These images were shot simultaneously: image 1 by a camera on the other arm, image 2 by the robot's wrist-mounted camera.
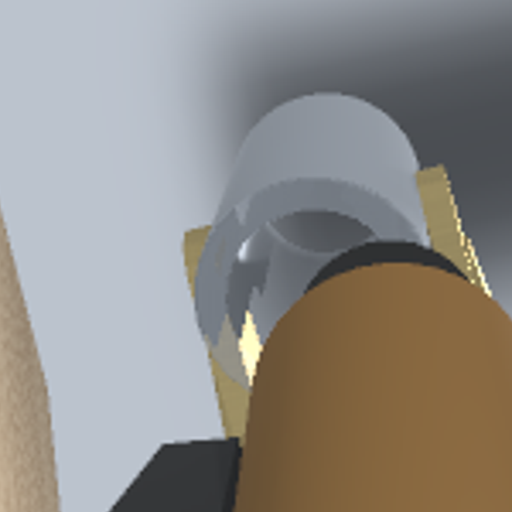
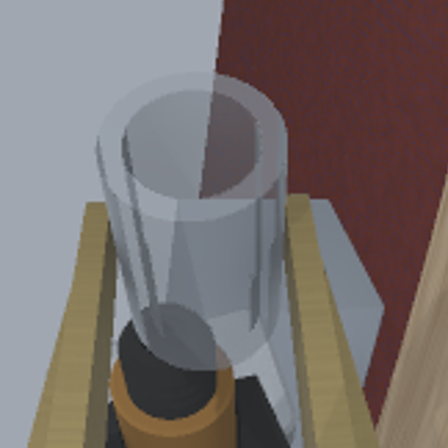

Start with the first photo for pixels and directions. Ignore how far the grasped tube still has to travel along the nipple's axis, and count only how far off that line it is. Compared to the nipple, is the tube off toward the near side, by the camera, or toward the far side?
Toward the far side, 2 mm.
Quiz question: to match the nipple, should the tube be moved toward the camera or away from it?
Toward it
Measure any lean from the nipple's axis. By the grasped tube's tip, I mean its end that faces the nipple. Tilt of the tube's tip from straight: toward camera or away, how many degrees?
Toward, 3°
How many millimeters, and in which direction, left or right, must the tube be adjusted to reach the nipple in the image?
6 mm, right
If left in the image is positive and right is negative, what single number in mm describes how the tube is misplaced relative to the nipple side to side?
+6 mm
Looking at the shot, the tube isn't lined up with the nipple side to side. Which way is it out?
Left
